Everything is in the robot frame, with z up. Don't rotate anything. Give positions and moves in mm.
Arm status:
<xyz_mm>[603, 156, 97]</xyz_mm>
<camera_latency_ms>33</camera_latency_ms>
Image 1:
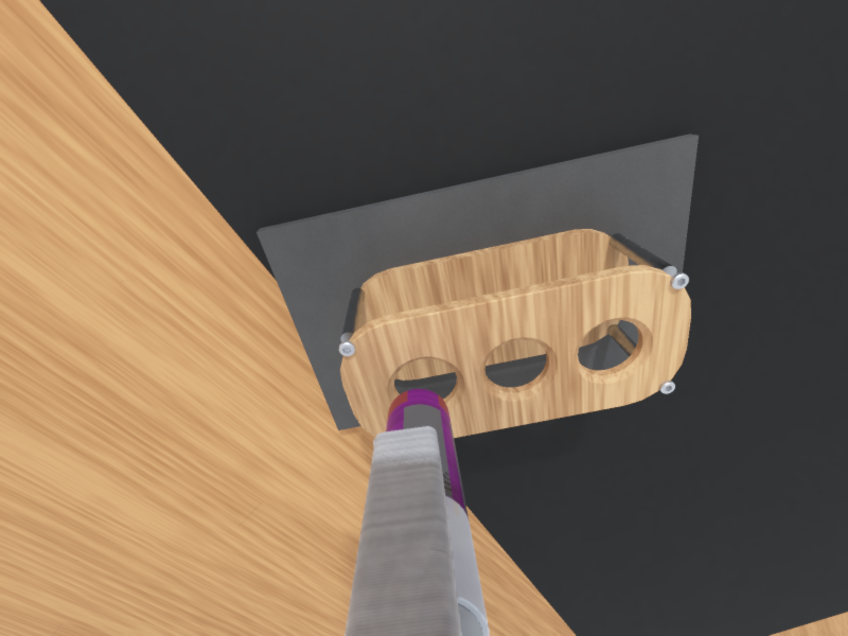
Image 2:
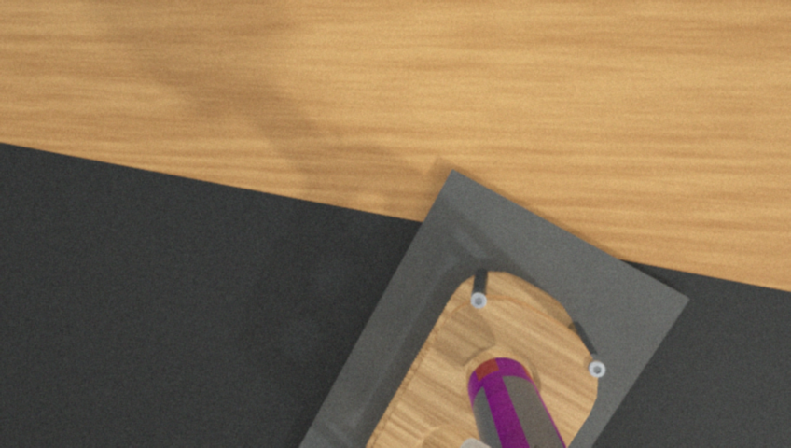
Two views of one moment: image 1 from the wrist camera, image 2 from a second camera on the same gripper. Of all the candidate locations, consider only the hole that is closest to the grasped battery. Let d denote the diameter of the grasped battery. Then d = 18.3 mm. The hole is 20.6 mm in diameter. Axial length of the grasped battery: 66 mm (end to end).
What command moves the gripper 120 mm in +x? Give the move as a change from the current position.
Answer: [120, 0, 0]
